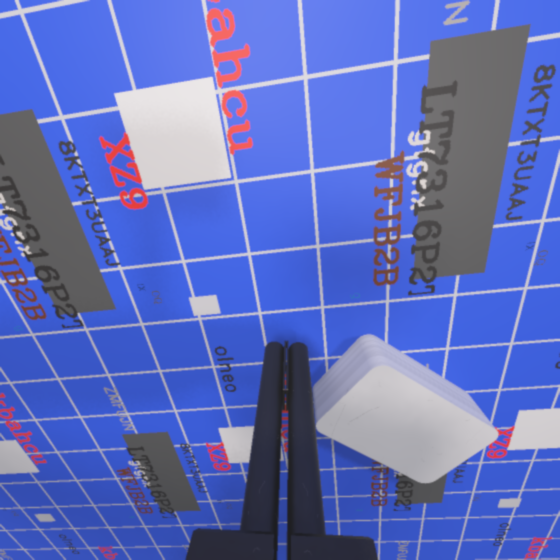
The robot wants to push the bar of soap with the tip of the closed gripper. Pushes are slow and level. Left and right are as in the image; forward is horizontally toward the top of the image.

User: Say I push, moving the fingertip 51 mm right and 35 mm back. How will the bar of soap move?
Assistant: It slides along with almost no turn.
